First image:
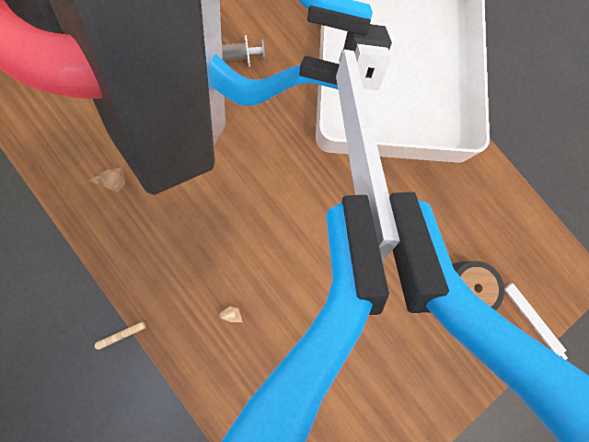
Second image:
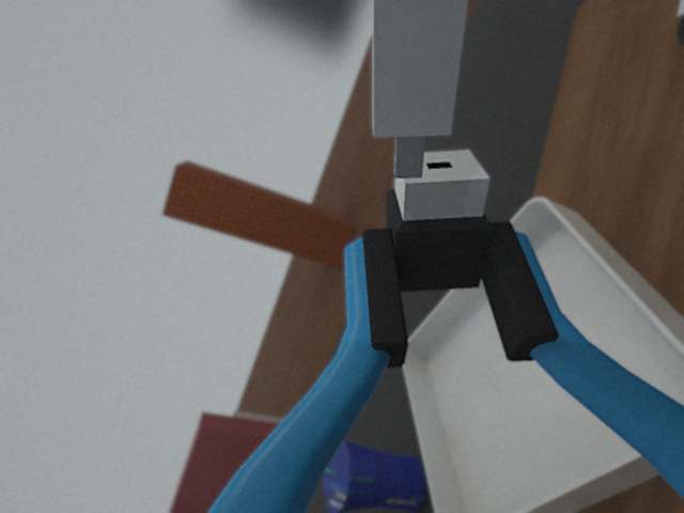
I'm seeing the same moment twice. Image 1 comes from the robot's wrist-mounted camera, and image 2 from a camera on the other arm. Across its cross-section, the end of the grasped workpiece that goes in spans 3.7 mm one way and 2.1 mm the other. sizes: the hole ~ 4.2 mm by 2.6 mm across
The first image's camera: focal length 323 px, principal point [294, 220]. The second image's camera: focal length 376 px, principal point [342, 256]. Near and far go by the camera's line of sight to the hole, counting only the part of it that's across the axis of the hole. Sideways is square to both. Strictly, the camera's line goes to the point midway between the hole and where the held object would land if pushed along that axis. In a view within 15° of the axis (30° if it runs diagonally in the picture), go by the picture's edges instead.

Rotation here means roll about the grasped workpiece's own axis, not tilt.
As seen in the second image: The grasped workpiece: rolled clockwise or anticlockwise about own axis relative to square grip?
clockwise
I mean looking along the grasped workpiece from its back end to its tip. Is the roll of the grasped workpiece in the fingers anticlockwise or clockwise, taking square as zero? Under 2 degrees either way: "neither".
clockwise
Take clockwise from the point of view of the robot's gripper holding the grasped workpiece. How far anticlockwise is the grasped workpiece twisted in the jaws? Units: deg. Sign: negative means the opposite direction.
-14
